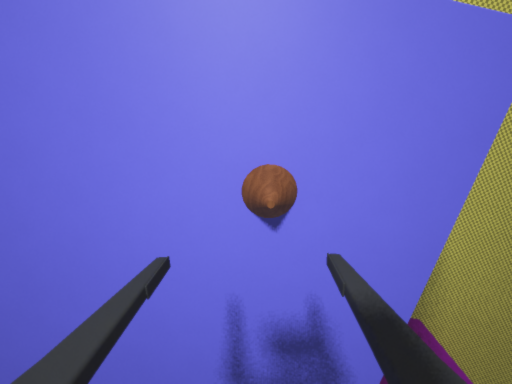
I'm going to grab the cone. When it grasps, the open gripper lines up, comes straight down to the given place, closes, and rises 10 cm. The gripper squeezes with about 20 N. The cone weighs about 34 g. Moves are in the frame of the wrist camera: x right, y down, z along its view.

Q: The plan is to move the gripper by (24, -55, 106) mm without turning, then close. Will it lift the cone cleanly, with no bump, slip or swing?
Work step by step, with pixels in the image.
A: Open fingertips: (233, 174) and (317, 172)
Their height above the table: 26 mm
Way in: clear.
Between the pads: nothing. They close 7 mm to the side of it.
Answer: No
